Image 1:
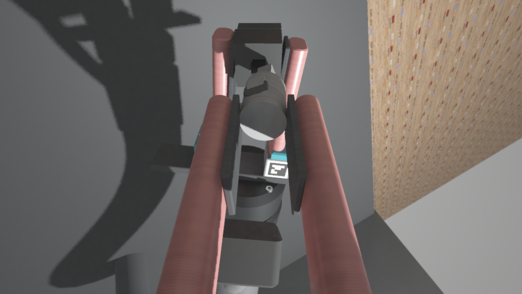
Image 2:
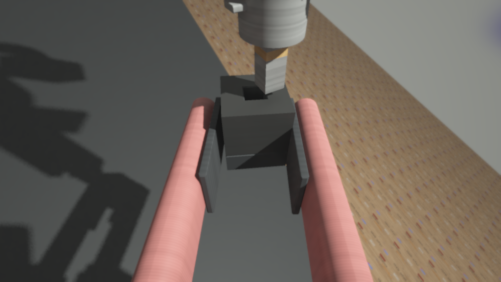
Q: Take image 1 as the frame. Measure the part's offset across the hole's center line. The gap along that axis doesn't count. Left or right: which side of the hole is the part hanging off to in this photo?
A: right
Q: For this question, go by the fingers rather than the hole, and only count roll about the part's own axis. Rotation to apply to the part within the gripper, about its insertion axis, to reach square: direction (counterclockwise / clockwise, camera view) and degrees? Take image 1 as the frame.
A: clockwise, 22°
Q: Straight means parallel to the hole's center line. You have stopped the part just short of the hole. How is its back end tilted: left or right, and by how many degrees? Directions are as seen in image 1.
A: Left, 2°
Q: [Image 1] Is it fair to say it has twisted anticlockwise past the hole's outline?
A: Yes
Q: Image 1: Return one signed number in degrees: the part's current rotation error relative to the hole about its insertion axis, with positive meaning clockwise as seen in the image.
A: -22
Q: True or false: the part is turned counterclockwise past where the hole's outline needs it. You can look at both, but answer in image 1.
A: True
